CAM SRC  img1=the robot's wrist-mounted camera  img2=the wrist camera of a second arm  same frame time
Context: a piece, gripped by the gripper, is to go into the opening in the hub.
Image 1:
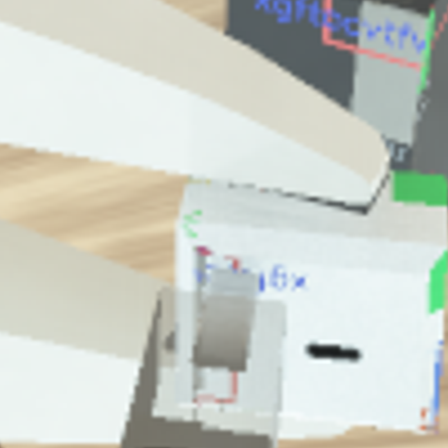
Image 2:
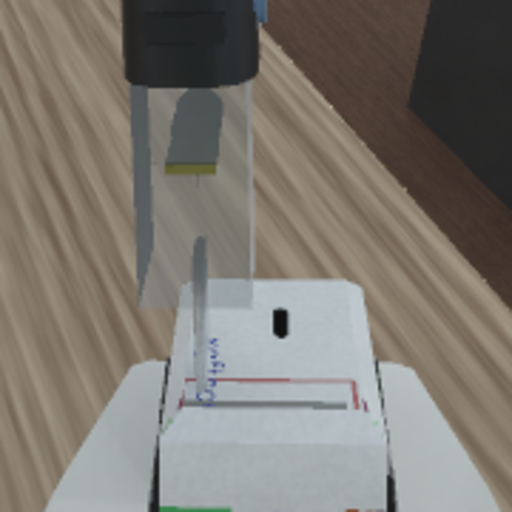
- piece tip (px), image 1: (235, 275)
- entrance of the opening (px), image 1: (333, 352)
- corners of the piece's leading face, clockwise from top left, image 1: (210, 267), (260, 272), (259, 283), (209, 277)
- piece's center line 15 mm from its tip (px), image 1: (218, 362)
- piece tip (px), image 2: (203, 376)
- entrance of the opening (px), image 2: (280, 322)
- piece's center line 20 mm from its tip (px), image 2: (197, 209)
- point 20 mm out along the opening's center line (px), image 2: (280, 168)
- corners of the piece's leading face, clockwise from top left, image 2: (199, 361), (210, 361), (207, 393), (195, 393)
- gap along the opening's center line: 0.4 mm
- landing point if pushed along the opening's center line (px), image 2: (203, 380)
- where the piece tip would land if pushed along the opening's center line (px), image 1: (235, 272)
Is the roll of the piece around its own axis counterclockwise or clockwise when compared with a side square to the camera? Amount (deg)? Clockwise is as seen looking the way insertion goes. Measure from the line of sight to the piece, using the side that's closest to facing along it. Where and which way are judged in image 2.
6° clockwise
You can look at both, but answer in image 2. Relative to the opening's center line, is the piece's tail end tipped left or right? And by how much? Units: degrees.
1° left
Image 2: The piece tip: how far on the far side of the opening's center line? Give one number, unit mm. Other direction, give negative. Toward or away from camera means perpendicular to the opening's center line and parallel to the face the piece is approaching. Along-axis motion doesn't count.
-10.8
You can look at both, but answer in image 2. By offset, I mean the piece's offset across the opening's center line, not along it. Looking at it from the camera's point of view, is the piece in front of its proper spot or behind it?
front
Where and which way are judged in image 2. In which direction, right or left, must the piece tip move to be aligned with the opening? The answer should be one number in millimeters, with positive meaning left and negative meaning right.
-9.2
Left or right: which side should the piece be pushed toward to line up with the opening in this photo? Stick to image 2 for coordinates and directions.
right
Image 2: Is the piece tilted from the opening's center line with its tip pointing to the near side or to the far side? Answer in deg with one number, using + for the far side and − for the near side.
0
